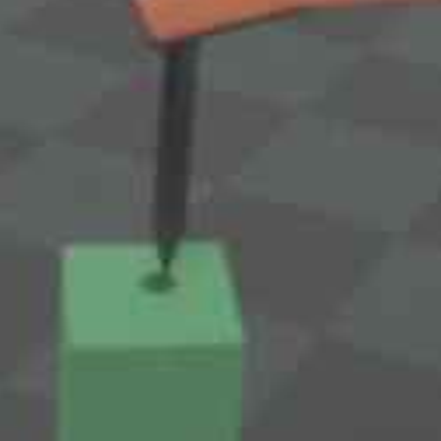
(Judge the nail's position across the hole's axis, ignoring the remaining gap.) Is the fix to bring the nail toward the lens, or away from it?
Toward the lens, 1.5 mm.
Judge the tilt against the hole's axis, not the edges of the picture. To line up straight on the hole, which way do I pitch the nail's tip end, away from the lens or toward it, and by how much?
Away from the lens, 5°
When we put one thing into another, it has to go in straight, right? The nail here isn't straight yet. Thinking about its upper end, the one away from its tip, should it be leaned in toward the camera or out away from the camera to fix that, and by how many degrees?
In toward the camera, 5 degrees.
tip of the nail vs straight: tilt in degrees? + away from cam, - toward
-5°
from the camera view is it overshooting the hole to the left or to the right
to the right
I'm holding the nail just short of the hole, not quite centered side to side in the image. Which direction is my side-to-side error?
Rightward.
